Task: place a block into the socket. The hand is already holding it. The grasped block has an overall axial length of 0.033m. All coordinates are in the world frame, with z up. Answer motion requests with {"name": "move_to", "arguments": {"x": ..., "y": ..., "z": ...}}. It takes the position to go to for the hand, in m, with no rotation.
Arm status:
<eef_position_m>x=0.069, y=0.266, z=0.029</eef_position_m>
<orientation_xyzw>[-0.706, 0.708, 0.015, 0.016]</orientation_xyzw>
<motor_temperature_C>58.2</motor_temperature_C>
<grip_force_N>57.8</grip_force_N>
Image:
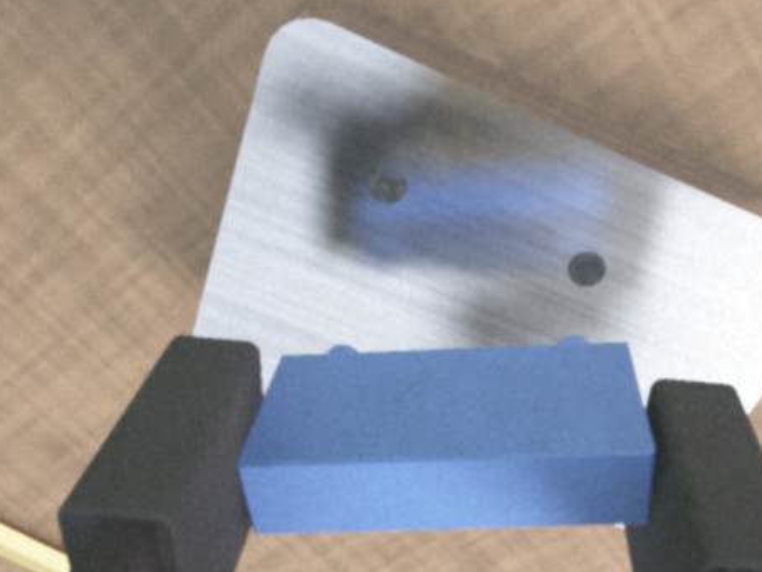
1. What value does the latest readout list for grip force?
57.8 N
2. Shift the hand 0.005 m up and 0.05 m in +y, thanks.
{"name": "move_to", "arguments": {"x": 0.069, "y": 0.316, "z": 0.034}}
